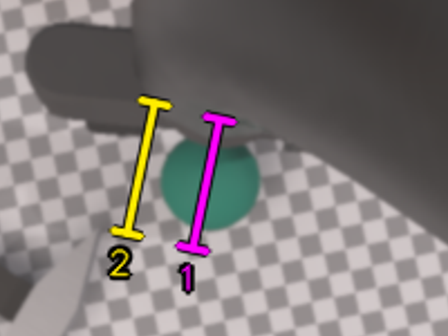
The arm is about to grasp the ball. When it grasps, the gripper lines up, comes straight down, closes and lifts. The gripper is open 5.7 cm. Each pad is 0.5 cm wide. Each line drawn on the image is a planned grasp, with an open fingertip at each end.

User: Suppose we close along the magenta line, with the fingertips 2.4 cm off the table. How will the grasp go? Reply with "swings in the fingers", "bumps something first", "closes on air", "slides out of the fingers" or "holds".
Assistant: holds
